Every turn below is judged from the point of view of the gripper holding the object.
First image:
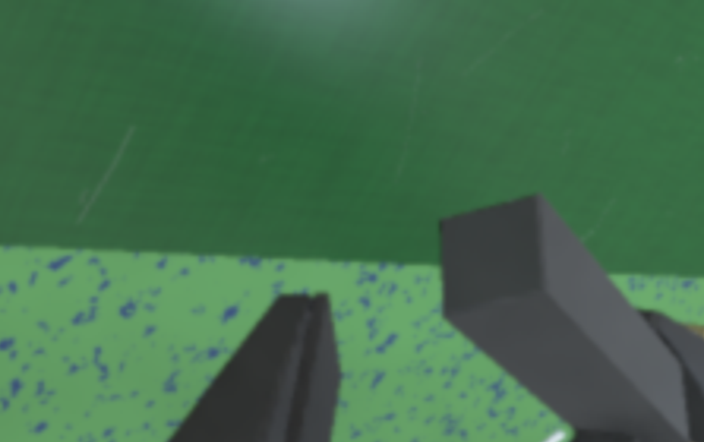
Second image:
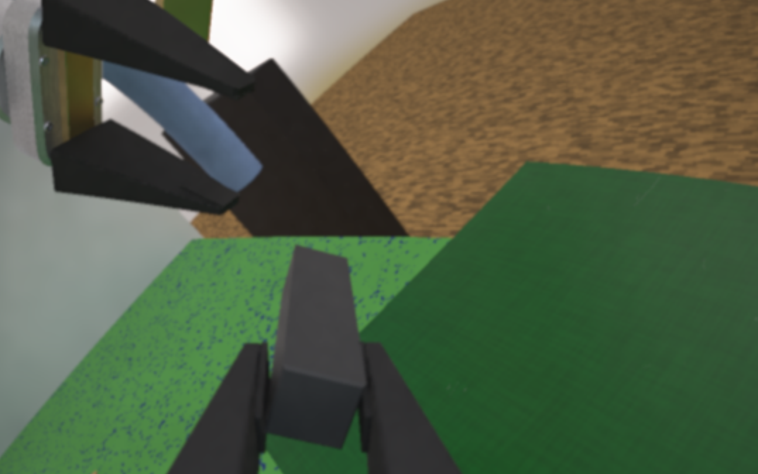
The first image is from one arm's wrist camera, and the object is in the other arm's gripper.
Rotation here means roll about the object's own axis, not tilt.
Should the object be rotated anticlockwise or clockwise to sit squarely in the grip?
Anticlockwise
